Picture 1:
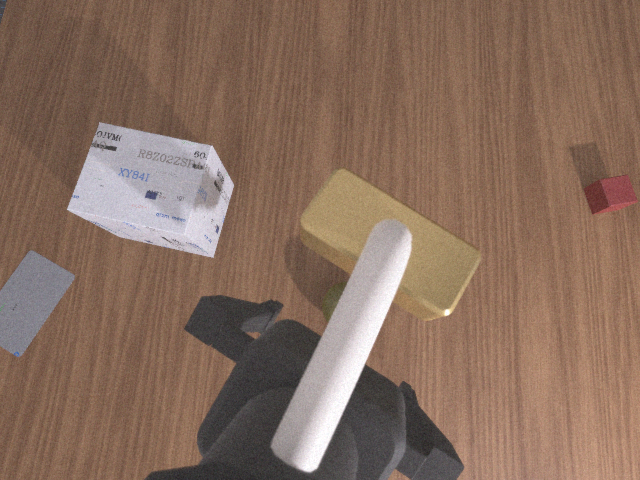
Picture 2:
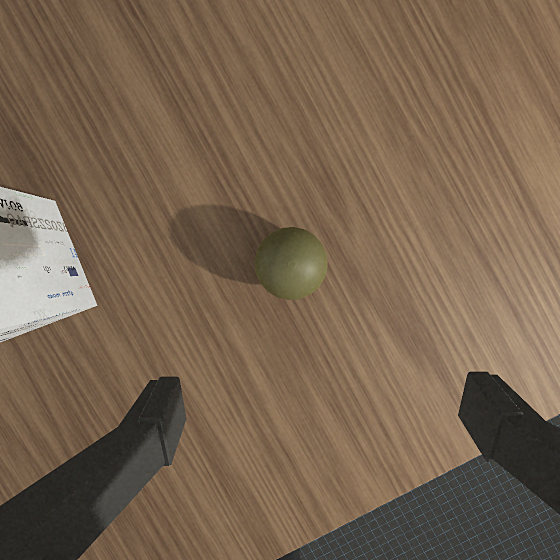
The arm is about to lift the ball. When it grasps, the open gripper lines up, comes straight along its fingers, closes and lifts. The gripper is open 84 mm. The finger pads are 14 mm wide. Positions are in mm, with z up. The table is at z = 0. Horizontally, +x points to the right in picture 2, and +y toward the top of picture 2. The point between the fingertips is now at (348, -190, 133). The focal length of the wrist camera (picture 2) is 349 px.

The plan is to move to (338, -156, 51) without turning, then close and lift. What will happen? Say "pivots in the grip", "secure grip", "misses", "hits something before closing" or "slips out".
misses
